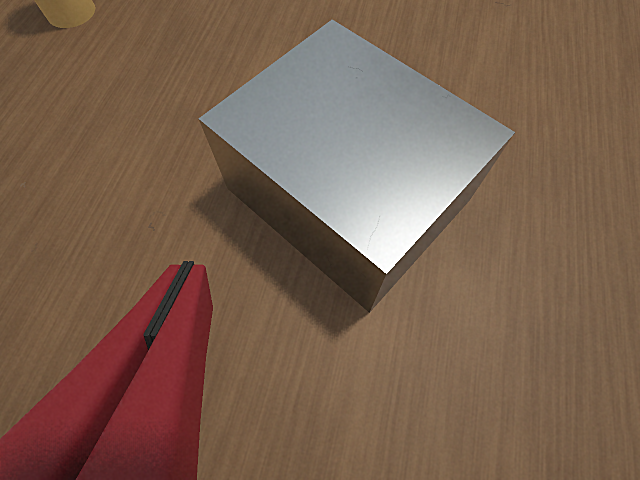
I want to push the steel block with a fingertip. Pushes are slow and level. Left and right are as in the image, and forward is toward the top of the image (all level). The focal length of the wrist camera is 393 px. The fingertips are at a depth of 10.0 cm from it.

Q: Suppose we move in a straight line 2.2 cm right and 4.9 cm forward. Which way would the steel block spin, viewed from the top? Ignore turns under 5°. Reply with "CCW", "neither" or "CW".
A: CW
